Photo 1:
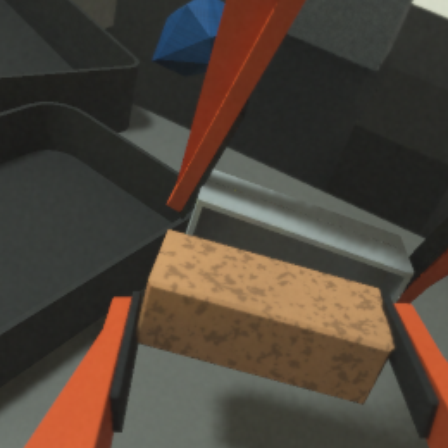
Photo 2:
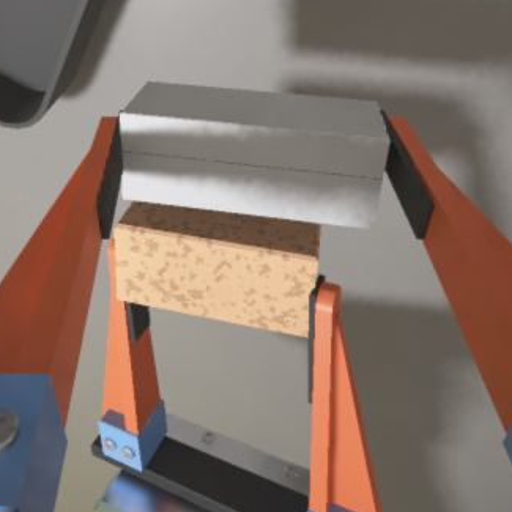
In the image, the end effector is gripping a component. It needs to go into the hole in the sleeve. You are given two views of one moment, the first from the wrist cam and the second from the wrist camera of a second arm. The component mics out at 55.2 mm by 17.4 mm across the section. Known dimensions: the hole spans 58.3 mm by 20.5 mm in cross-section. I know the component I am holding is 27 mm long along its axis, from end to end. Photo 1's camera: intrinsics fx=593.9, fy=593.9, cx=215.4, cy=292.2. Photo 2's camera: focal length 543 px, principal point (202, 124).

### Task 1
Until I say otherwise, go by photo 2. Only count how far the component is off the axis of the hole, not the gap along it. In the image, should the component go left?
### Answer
No
